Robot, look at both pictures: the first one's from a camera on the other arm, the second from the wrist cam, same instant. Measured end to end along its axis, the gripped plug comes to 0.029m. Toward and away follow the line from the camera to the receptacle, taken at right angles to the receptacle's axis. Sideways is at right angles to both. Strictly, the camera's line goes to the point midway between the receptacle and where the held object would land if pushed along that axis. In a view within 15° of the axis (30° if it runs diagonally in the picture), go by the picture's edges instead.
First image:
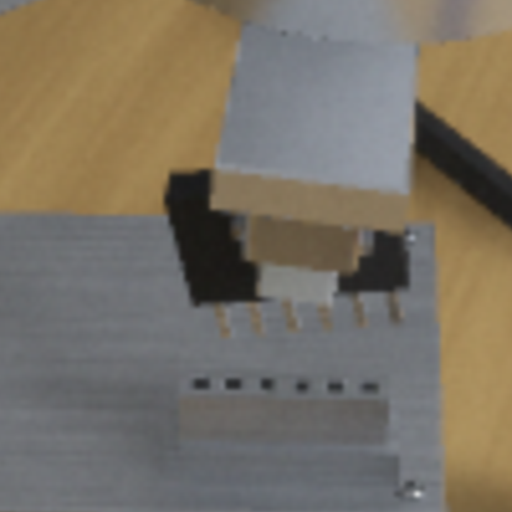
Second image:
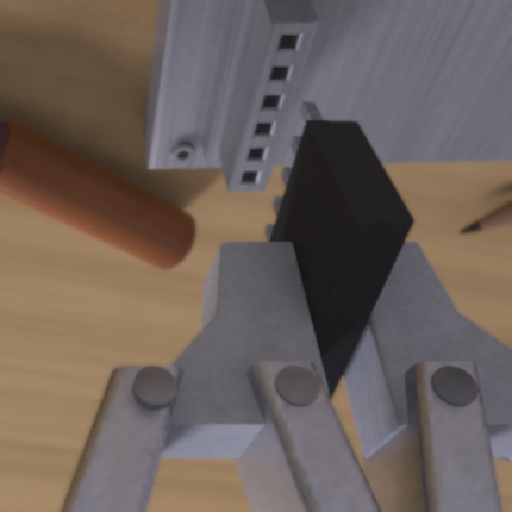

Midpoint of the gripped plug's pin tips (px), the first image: (311, 327)
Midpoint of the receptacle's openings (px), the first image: (284, 384)
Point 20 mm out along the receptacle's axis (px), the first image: (284, 282)
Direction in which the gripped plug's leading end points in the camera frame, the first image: [0.09, 0.73, 0.68]
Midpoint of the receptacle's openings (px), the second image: (268, 116)
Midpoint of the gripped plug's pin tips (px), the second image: (282, 186)
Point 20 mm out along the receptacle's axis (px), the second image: (297, 216)
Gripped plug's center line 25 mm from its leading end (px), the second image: (330, 306)
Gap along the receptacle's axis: 10.6 mm
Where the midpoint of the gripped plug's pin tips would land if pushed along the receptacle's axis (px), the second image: (268, 136)
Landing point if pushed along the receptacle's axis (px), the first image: (310, 380)

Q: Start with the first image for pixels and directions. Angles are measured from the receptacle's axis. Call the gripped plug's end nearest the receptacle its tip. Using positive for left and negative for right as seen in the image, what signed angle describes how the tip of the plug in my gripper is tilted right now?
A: -10°

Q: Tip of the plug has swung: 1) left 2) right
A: 2

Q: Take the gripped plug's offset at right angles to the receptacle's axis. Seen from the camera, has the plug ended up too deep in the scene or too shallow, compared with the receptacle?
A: Too deep

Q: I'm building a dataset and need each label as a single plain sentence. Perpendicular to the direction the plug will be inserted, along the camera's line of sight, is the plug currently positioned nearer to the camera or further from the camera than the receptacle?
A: It is positioned further from the camera.

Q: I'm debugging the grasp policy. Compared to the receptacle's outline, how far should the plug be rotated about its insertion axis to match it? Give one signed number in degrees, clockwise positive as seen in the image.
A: -3°

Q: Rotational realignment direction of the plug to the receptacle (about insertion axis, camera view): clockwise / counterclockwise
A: counterclockwise

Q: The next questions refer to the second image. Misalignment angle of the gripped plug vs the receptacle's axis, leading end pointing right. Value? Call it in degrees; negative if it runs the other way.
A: -3

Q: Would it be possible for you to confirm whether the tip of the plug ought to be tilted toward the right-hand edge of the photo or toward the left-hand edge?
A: It ought to be tilted toward the right-hand edge.
